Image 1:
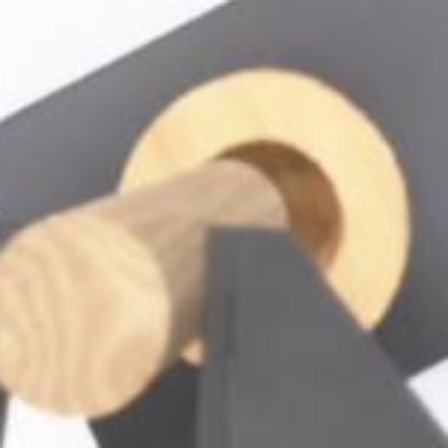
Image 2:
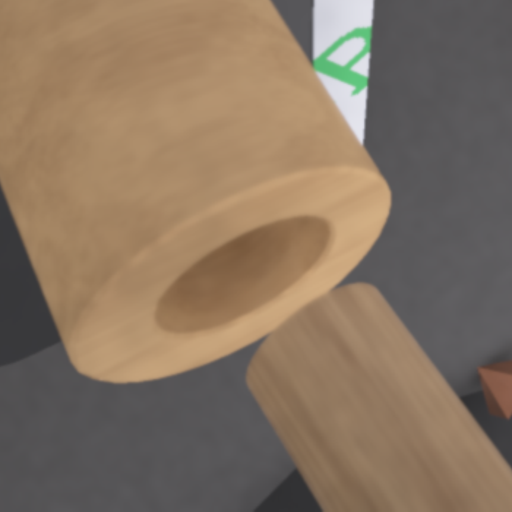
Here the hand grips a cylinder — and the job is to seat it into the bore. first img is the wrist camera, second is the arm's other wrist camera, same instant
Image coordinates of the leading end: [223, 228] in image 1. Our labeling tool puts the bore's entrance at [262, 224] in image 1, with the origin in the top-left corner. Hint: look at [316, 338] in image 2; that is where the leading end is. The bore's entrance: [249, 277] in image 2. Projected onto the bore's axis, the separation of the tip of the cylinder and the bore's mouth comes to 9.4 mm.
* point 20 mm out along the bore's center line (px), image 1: [258, 245]
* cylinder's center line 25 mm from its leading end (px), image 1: [169, 260]
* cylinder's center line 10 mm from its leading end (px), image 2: [378, 429]
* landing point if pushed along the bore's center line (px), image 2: [270, 252]
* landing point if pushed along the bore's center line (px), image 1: [226, 219]
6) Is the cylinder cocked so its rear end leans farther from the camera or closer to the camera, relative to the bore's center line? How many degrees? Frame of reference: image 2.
6 degrees closer
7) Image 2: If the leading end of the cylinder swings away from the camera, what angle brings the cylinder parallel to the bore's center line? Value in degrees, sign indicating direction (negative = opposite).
-6
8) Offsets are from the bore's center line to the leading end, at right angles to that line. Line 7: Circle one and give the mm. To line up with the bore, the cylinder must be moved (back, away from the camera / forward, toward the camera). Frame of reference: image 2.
Back, away from the camera, 2.5 mm
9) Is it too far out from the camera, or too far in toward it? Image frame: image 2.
Too far in toward the camera, 2.5 mm.
